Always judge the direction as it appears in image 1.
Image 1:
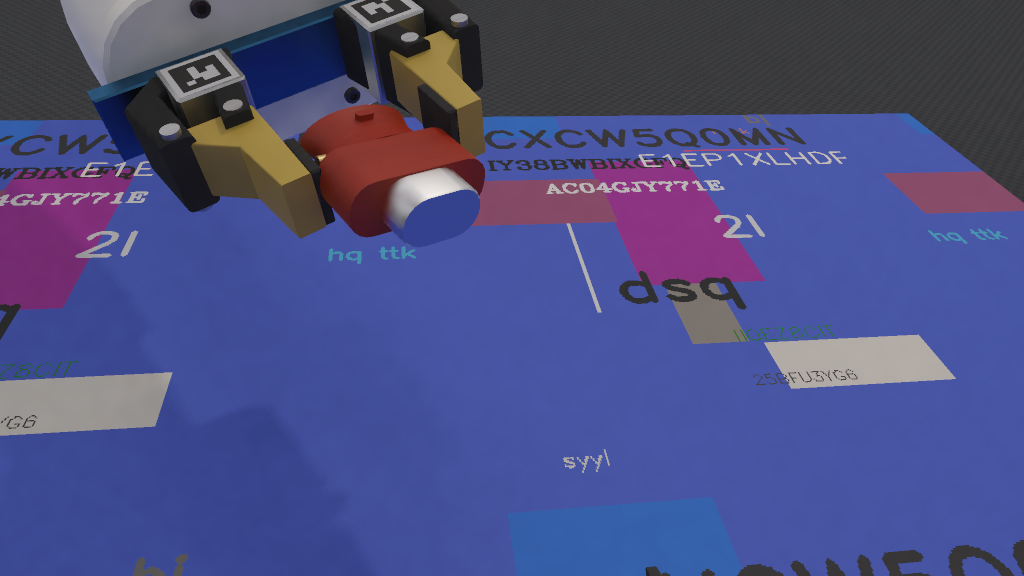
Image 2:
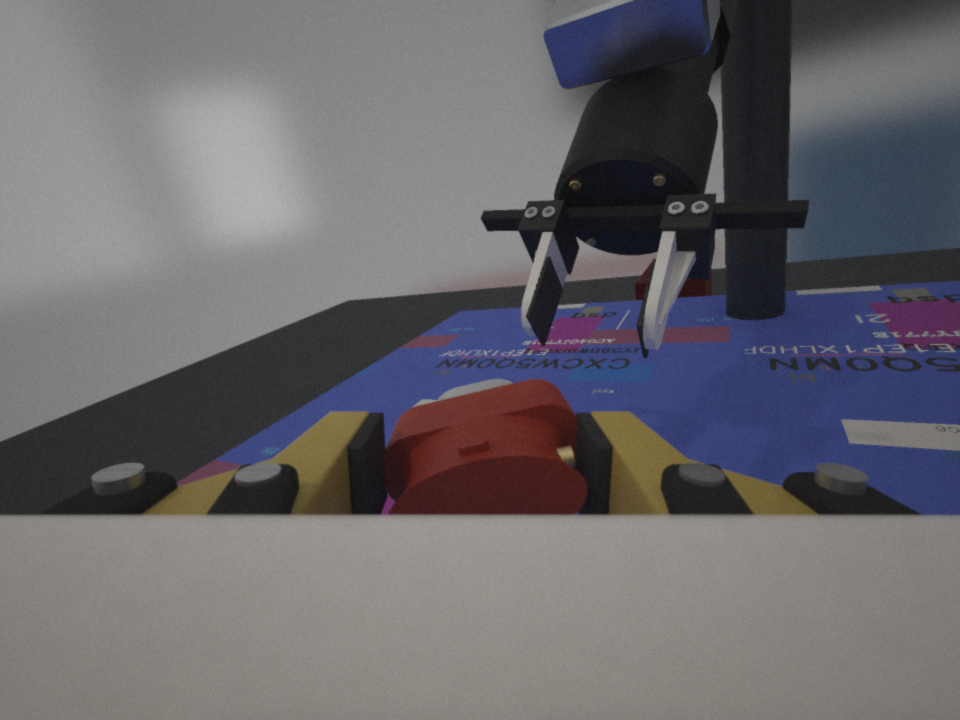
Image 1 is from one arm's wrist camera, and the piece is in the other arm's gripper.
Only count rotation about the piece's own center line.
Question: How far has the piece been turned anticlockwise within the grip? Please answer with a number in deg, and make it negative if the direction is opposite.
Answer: -13
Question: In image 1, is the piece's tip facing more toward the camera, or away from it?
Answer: toward
